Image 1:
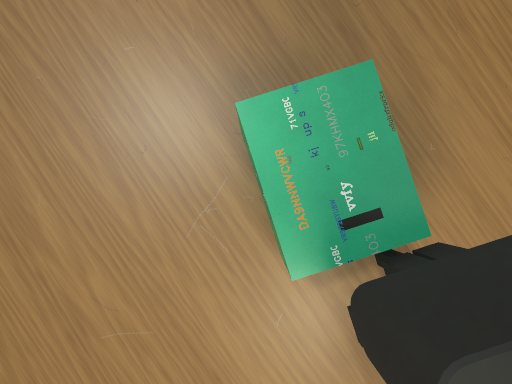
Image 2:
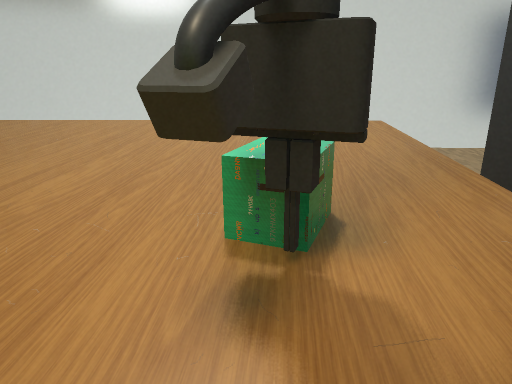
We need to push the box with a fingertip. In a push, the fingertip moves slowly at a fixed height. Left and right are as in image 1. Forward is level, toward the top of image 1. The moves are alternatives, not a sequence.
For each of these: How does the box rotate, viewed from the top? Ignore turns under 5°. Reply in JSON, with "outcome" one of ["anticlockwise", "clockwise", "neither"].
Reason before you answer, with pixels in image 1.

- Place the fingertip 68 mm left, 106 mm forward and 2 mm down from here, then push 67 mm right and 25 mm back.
Center of mass: (318, 174)
Path: (271, 88) to (375, 127)
Looking along the push, its line passes 45 mm left of the center of mass.
Pushing on the left turns it clockwise.
Answer: {"outcome": "clockwise"}

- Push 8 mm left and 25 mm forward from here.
Center of mass: (318, 174)
Path: (380, 255) to (367, 215)
Looking along the push, its line passes 26 mm right of the center of mass.
Pushing on the right turns it counterclockwise.
Answer: {"outcome": "anticlockwise"}

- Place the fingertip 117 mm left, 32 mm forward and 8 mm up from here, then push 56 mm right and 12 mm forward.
Center of mass: (318, 174)
Path: (191, 204) to (284, 183)
The line of the push goes through the center of mass.
That leaves almost no lever to turn it.
Answer: {"outcome": "neither"}

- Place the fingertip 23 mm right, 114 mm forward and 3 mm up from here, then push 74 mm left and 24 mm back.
Center of mass: (318, 174)
Path: (416, 73) to (298, 111)
Looking along the push, its line passes 42 mm right of the center of mass.
Pushing on the right turns it counterclockwise.
Answer: {"outcome": "anticlockwise"}

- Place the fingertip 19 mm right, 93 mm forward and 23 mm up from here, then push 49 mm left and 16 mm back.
Center of mass: (318, 174)
Path: (429, 95) to (341, 123)
Looking along the push, its line passes 23 mm right of the center of mass.
Pushing on the right turns it counterclockwise.
Answer: {"outcome": "anticlockwise"}
